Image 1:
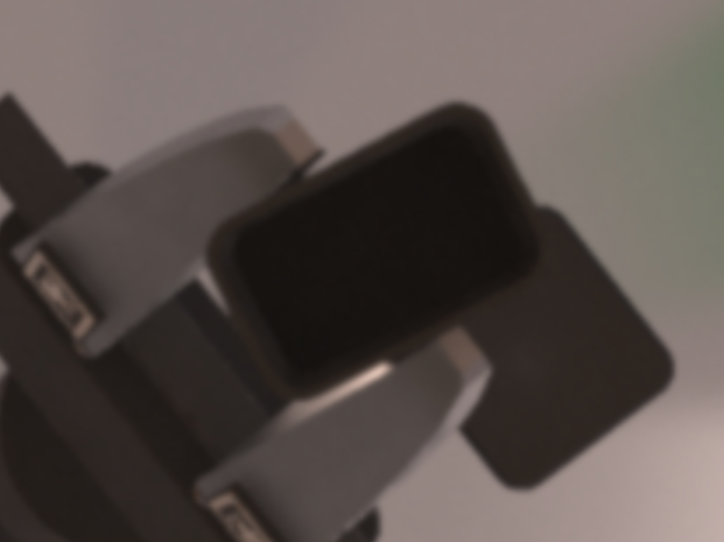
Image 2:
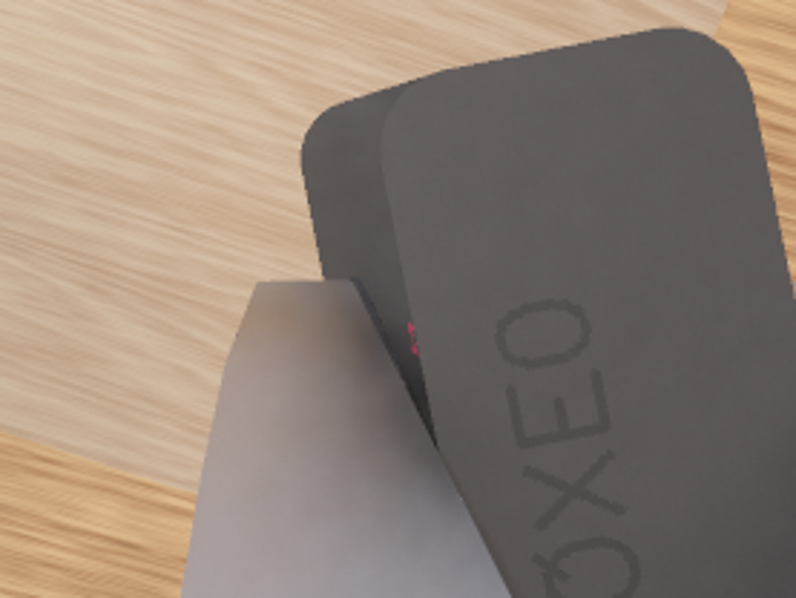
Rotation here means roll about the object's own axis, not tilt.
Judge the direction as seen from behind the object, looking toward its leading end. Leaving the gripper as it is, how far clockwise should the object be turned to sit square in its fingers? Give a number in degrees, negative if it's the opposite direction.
11
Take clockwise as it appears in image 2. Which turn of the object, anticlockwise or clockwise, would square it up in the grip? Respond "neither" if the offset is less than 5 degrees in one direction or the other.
clockwise
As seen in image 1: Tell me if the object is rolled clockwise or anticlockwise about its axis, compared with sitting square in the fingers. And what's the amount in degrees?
clockwise, 11 degrees
